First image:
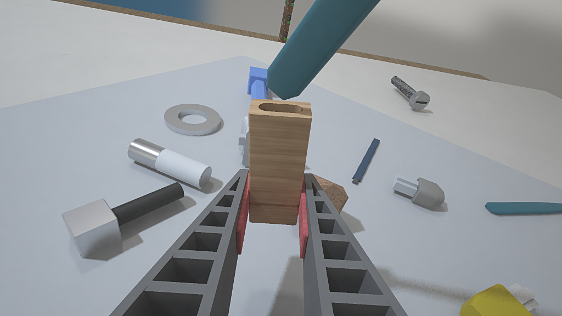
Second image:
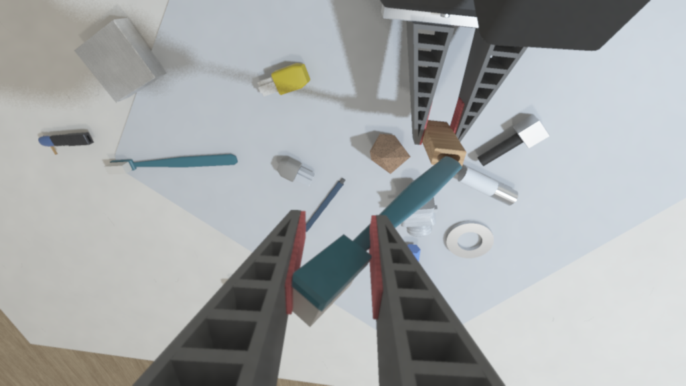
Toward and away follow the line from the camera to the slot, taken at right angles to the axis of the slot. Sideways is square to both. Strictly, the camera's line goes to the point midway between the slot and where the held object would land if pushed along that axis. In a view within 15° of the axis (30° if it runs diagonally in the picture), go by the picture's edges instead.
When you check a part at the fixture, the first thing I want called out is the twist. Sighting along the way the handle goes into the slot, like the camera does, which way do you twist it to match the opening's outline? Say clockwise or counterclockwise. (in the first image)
counterclockwise

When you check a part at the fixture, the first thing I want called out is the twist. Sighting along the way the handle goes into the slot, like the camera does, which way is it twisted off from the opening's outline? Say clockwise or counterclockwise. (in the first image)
clockwise

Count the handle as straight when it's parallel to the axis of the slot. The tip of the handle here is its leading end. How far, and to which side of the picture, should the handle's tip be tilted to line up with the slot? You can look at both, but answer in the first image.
31° to the right

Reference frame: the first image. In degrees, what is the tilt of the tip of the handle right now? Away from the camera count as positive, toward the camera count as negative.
+9°

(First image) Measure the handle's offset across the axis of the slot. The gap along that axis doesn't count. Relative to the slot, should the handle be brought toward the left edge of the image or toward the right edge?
It should be brought toward the right edge.

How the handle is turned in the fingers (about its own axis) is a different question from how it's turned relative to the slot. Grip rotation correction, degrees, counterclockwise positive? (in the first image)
+21°

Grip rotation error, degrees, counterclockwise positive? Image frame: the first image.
-21°

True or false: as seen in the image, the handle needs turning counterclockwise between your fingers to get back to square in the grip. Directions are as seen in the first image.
True
